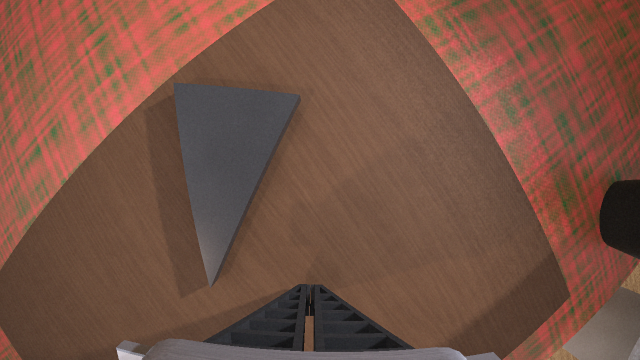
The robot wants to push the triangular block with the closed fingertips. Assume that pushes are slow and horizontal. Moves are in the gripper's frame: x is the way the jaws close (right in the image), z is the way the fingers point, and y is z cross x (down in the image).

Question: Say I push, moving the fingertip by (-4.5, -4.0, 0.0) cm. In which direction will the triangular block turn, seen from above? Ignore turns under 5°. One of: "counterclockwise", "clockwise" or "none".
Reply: clockwise

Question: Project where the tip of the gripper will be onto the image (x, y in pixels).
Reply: (219, 209)
